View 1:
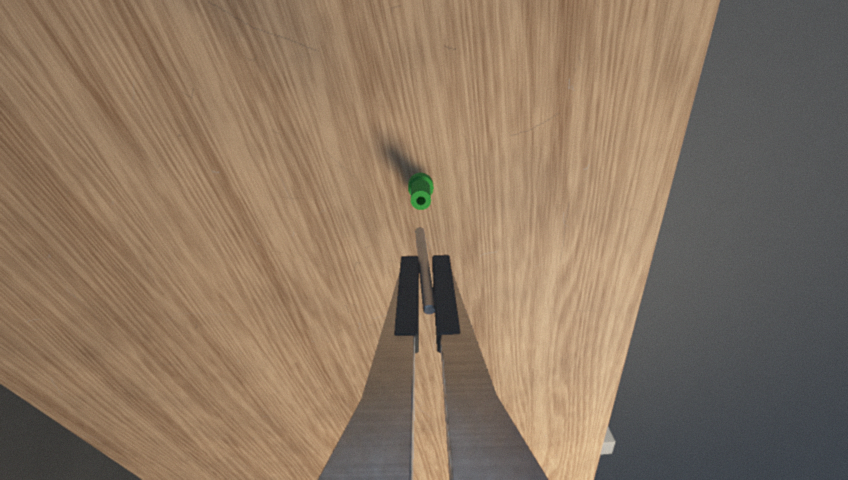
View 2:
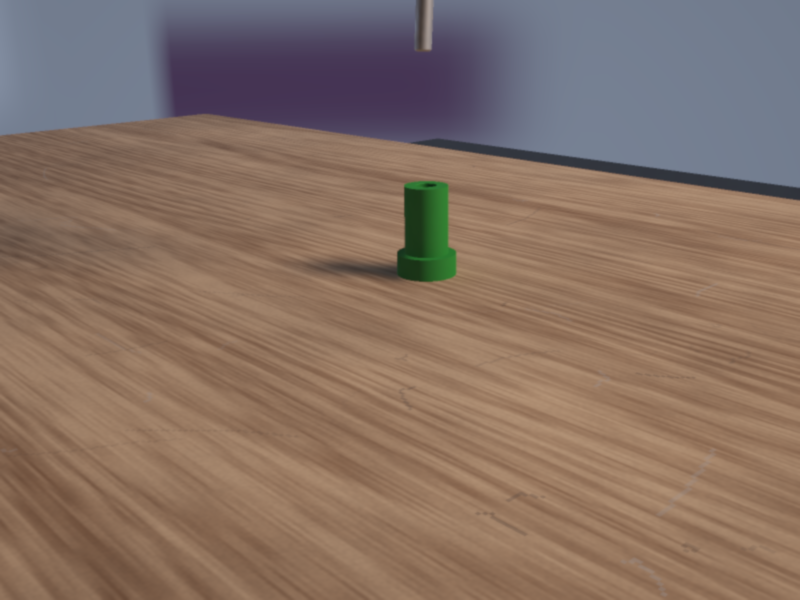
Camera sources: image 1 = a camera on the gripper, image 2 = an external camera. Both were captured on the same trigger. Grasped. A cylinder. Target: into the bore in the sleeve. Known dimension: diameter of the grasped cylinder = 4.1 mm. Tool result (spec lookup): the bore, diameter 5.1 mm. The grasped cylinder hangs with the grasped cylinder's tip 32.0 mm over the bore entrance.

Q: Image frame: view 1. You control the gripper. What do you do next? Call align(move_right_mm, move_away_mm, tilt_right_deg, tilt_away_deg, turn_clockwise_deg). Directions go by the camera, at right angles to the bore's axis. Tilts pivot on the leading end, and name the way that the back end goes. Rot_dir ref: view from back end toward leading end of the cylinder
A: align(0.7, 0.1, -4, 0, 0)
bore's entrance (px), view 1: [420, 200]
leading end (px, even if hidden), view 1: [419, 230]
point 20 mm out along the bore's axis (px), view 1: [421, 218]
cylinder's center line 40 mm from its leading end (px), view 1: [426, 289]
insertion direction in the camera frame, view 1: [-0.01, -0.53, 0.85]
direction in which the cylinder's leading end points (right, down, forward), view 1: [-0.07, -0.52, 0.85]
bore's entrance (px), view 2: [426, 185]
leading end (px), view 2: [422, 51]
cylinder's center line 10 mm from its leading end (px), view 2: [424, 6]
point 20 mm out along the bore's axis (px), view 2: [425, 103]
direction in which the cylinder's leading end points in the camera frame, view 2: [-0.03, 0.96, 0.28]
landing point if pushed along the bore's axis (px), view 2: [423, 185]
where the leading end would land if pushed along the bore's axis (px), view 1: [419, 200]
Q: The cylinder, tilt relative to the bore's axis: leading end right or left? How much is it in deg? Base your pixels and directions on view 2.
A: left, 3°
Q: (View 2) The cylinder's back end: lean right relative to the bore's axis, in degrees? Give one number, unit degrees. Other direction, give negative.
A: +3
